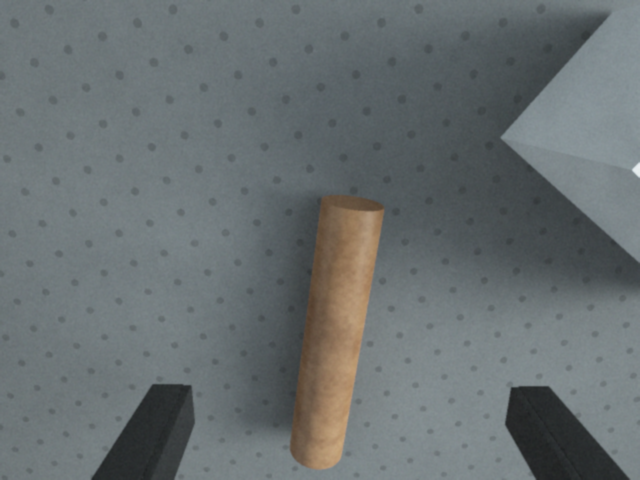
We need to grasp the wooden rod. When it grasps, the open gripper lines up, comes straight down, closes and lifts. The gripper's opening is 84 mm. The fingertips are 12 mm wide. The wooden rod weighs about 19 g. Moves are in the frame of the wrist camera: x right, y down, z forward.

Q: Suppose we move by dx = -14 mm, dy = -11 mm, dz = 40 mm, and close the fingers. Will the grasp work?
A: Yes.

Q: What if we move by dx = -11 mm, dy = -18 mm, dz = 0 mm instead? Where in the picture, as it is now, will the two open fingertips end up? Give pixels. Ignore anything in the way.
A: (153, 335) and (466, 337)

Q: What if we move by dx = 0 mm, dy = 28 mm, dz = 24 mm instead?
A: (215, 463) and (475, 464)
